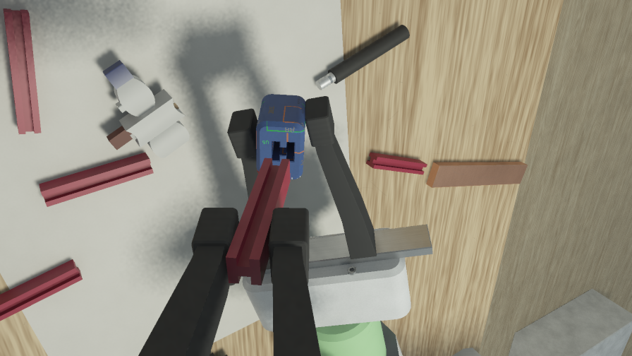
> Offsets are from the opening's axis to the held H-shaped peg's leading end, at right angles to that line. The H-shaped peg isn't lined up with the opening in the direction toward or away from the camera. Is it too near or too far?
Too near
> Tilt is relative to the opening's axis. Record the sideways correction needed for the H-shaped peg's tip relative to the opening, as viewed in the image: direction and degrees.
Left, 6°
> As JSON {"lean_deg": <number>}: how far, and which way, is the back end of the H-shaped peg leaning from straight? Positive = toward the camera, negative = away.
{"lean_deg": 4}
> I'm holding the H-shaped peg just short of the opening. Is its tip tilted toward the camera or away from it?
Away from the camera.
